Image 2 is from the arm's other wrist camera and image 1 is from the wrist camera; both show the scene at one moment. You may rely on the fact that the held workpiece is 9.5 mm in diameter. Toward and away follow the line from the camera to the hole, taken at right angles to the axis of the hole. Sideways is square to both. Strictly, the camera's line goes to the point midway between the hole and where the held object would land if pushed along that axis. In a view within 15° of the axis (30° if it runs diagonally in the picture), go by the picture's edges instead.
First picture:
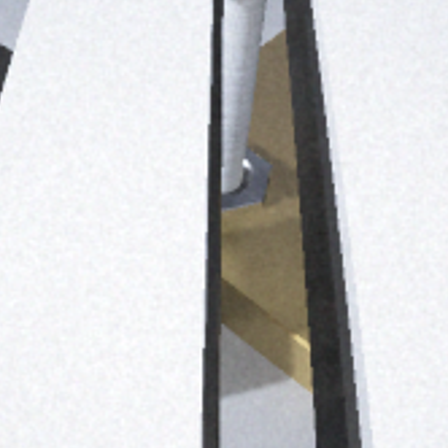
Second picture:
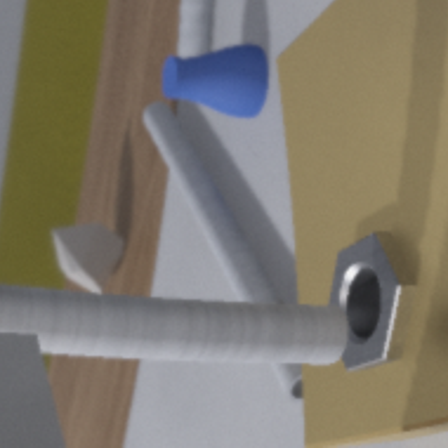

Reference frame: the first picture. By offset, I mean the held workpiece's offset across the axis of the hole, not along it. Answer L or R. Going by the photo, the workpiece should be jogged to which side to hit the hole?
R

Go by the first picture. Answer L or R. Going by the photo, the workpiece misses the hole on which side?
L

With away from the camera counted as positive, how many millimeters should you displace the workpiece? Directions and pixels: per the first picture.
7.1 mm

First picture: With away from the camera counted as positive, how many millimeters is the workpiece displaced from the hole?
-7.1 mm

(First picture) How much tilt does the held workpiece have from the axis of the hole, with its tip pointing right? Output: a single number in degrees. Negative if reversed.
-4

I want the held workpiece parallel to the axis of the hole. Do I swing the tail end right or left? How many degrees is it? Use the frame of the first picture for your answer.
4° left
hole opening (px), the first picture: [227, 174]
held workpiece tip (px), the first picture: [223, 177]
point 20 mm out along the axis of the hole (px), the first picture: [227, 125]
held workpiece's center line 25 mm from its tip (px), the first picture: [230, 110]
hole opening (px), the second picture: [359, 303]
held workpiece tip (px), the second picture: [332, 334]
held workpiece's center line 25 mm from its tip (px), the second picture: [194, 330]
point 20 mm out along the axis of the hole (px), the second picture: [255, 306]
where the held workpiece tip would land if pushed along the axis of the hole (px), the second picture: [374, 332]
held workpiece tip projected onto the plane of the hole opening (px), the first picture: [223, 196]
